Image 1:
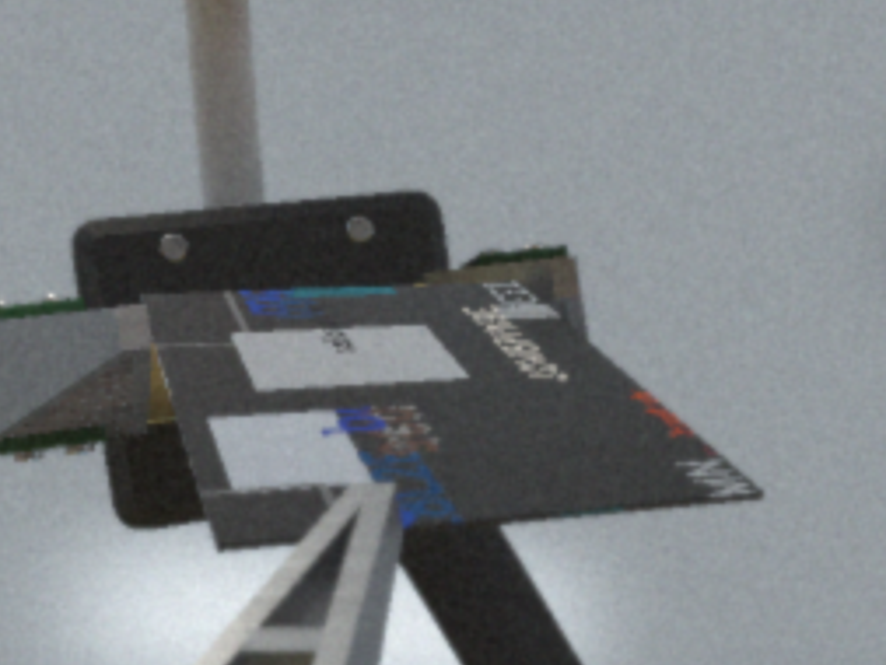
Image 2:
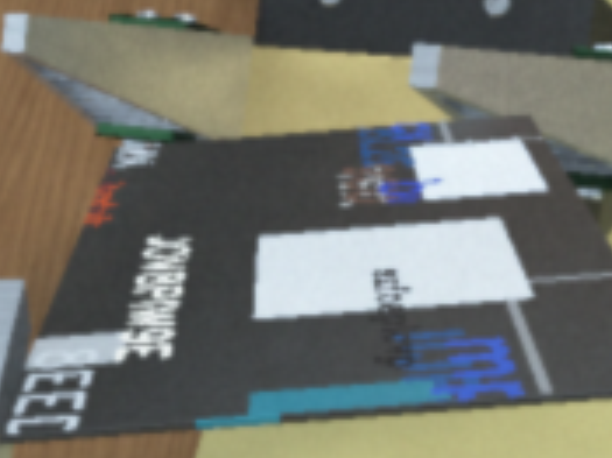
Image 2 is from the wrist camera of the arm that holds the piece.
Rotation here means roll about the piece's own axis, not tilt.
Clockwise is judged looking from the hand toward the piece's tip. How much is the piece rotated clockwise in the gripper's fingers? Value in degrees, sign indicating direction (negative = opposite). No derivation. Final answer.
-5
